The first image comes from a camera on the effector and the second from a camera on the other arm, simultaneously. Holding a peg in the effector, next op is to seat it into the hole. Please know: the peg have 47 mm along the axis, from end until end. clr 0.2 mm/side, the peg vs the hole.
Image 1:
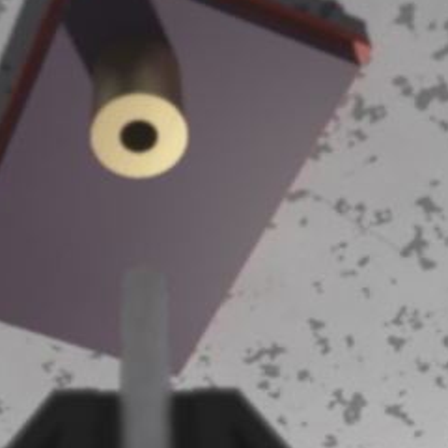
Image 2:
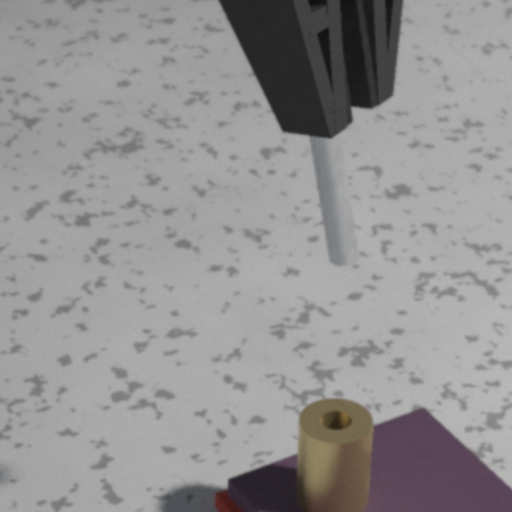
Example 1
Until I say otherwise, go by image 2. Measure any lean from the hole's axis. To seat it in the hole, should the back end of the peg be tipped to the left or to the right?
right

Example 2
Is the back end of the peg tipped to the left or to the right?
left

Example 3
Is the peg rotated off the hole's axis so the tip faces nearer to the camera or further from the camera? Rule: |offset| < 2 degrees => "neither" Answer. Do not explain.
Nearer
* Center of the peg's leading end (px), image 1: x=144, y=284
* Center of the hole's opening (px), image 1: x=138, y=136
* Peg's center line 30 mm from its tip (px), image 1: x=145, y=407
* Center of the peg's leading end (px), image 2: x=344, y=259
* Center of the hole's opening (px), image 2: x=336, y=420
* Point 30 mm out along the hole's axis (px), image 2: x=342, y=290
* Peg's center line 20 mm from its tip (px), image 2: x=328, y=157
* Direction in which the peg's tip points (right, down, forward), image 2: [0.12, 0.85, 0.51]
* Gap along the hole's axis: 37 mm
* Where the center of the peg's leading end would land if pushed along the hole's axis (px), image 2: x=336, y=420
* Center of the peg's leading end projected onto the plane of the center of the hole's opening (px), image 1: x=139, y=136
